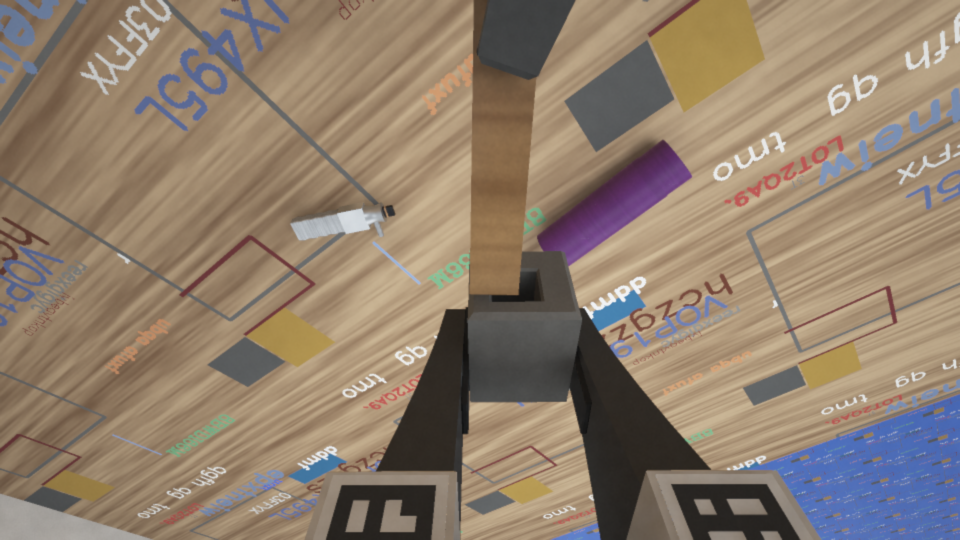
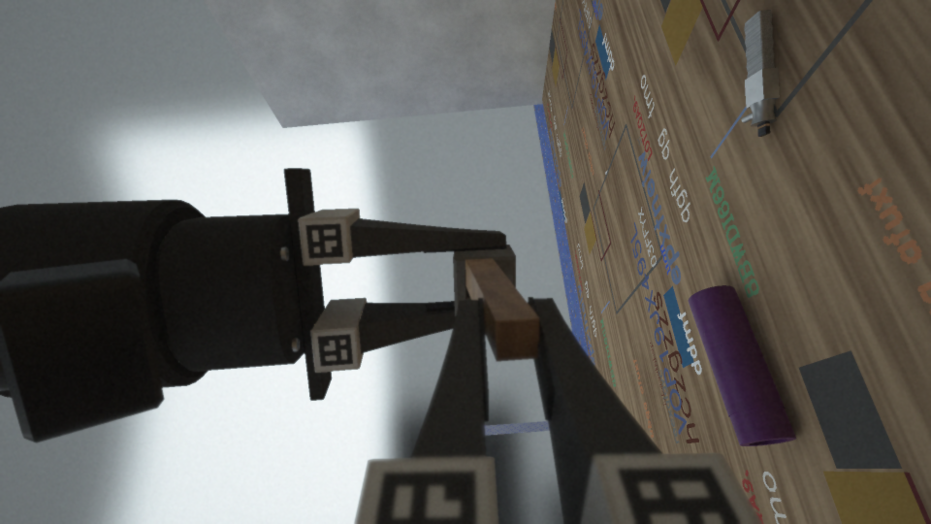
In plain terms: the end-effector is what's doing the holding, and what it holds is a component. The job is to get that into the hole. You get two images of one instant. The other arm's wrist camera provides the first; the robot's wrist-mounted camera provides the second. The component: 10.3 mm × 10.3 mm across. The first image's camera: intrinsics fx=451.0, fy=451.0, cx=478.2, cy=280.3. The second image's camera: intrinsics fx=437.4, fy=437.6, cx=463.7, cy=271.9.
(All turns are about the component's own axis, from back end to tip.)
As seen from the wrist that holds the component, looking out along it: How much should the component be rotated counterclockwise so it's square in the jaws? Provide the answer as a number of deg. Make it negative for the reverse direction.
0.1
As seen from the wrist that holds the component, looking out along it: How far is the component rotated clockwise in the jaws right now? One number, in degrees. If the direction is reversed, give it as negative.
0.1
